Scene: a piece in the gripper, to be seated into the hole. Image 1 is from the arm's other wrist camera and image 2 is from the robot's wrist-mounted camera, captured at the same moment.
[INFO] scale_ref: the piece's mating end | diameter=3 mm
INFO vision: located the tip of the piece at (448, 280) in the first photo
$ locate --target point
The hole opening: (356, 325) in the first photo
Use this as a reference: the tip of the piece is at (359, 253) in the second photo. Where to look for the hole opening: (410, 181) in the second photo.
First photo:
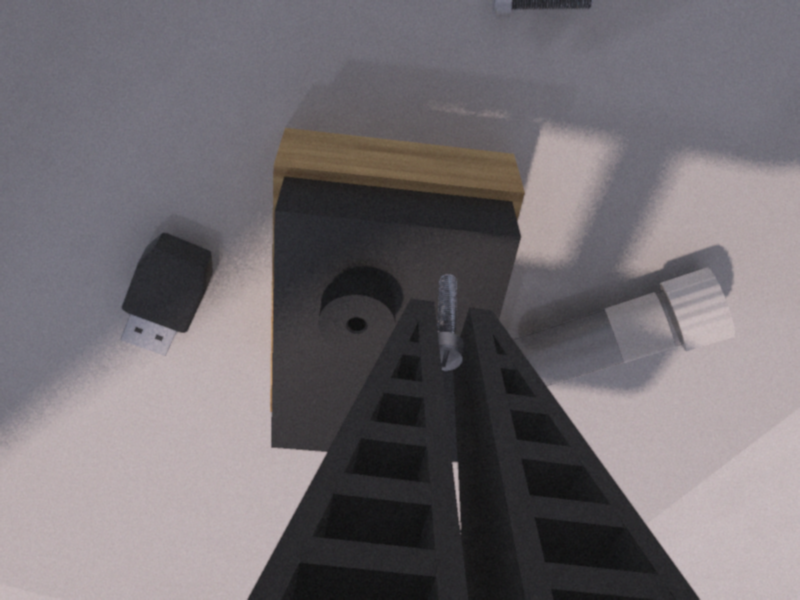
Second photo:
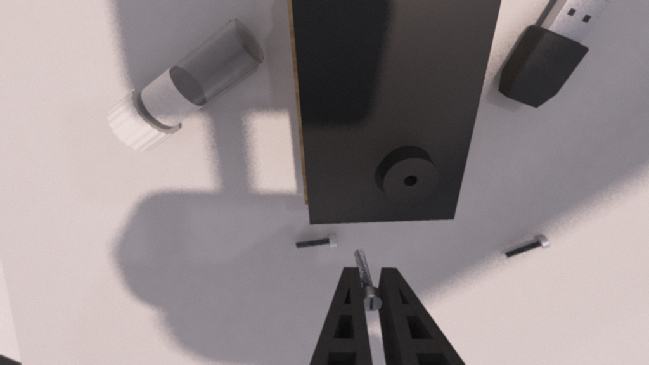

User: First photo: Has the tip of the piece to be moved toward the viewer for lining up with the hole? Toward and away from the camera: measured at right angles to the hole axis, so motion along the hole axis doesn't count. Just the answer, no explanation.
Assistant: No
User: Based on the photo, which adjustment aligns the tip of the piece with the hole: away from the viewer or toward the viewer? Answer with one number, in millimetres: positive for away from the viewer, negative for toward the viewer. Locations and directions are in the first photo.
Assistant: 16.5
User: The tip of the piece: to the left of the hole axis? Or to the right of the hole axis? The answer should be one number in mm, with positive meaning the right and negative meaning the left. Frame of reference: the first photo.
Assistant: 16.6
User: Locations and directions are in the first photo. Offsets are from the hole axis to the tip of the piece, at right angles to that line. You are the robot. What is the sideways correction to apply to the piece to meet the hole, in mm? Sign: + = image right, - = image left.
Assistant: -16.6 mm
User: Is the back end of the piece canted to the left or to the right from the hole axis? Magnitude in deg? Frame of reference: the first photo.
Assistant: Left, 4°
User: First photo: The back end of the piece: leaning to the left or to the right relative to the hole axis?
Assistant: Left
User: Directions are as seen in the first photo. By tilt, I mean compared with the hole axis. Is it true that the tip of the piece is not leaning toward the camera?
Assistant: No
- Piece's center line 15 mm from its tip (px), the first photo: (445, 342)
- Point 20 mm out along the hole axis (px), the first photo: (351, 400)
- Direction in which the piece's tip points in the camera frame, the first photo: [0.08, -0.66, 0.74]
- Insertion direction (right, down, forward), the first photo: [0.00, -0.61, 0.79]
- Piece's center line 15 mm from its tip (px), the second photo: (368, 293)
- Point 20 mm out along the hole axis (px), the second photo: (429, 231)
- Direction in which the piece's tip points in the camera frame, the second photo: [-0.07, -0.49, 0.87]
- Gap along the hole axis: 7.8 mm
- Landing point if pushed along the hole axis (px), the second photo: (356, 234)
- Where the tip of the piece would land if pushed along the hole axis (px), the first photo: (445, 254)
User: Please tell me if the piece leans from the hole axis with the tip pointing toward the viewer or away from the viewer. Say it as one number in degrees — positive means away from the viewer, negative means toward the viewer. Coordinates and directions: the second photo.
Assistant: 4
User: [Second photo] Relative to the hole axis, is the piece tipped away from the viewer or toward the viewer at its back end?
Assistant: Toward
